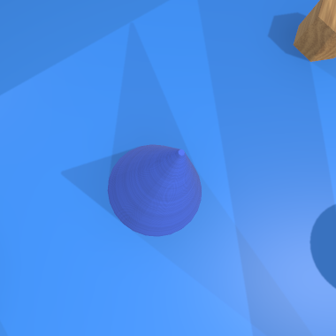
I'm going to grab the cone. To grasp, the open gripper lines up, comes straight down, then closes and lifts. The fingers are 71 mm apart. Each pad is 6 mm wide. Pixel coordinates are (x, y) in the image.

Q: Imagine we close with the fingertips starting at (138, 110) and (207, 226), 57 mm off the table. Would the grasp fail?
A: No.
